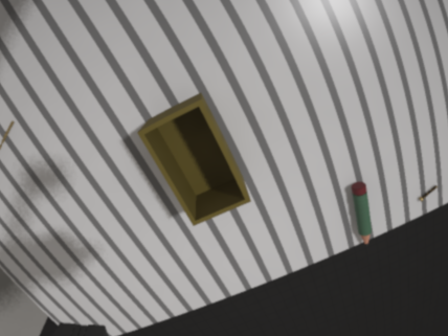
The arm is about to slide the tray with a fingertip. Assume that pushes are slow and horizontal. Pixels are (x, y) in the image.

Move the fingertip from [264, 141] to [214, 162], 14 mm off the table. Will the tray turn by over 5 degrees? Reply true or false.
true
